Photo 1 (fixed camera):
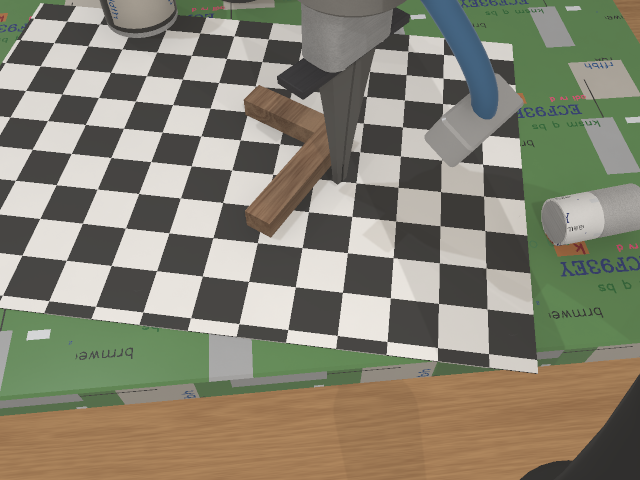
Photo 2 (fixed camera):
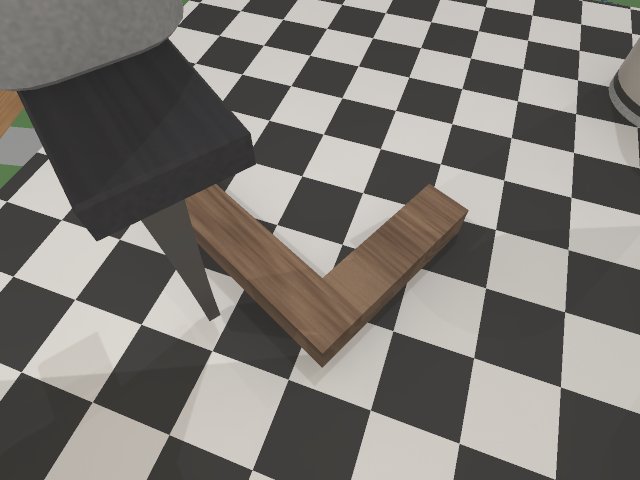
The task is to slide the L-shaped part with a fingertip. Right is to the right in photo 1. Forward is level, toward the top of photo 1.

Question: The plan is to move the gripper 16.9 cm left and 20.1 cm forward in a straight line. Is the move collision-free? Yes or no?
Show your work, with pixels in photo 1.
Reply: Path of the gripper's tip: (339, 180) to (152, 12)
Height above the table: 0.8 cm to 0.8 cm
After 1.5 cm, a finger hits the L-shaped part at (319, 163).
Answer: No
